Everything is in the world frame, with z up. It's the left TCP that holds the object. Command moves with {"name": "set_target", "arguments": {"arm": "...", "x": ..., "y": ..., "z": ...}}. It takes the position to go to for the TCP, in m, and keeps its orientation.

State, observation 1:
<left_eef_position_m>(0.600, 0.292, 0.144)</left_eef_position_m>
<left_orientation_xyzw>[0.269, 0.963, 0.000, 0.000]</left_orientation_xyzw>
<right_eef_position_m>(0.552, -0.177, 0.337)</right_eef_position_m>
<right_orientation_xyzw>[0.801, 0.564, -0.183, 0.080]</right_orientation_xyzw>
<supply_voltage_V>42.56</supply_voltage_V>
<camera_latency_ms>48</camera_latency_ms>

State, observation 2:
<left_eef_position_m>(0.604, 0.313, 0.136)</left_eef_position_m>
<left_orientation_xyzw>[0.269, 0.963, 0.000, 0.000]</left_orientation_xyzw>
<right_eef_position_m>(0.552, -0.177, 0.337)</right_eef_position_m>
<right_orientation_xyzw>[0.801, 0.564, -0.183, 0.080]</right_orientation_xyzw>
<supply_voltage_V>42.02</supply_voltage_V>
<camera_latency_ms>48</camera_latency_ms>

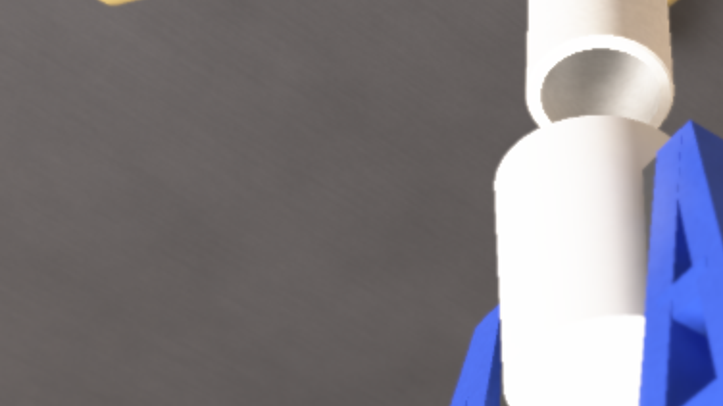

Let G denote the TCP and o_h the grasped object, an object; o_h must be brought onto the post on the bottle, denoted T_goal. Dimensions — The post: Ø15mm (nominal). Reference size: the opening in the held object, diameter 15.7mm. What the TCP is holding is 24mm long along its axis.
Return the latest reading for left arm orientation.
[0.269, 0.963, 0.000, 0.000]
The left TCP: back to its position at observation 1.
{"name": "set_target", "arguments": {"arm": "left", "x": 0.600, "y": 0.292, "z": 0.144}}
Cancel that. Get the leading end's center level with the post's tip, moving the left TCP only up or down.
{"name": "set_target", "arguments": {"arm": "left", "x": 0.604, "y": 0.313, "z": 0.124}}
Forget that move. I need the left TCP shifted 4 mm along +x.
{"name": "set_target", "arguments": {"arm": "left", "x": 0.608, "y": 0.313, "z": 0.136}}
